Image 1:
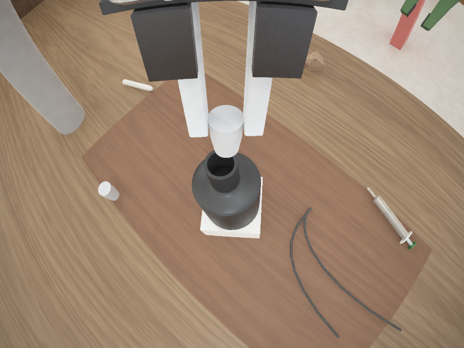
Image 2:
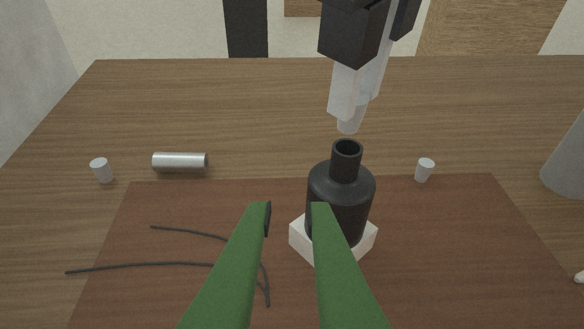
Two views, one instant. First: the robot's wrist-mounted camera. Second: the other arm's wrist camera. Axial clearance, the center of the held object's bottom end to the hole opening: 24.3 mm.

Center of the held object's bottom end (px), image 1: (226, 147)
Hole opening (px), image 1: (220, 163)
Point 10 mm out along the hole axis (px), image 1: (218, 157)
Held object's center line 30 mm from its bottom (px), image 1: (225, 118)
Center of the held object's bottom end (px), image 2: (347, 127)
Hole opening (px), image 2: (347, 147)
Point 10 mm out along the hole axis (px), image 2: (349, 137)
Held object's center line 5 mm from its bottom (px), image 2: (348, 122)
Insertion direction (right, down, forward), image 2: [-0.02, 0.74, 0.67]
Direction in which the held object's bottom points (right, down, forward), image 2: [-0.03, 0.64, 0.76]
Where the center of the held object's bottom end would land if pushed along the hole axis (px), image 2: (343, 151)
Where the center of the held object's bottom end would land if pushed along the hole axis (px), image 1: (229, 162)
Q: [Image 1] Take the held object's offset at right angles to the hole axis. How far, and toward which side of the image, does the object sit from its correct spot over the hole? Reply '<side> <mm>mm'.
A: right 7mm
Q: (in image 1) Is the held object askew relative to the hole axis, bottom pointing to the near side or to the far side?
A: Near side
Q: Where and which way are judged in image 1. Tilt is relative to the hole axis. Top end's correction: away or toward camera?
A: toward
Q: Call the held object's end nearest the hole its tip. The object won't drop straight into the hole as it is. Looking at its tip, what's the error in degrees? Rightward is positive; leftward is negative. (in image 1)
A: -6.1°
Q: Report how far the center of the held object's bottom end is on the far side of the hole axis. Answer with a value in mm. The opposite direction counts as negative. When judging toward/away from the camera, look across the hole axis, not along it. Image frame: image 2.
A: -6
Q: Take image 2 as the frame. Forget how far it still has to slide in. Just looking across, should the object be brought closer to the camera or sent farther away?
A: farther away
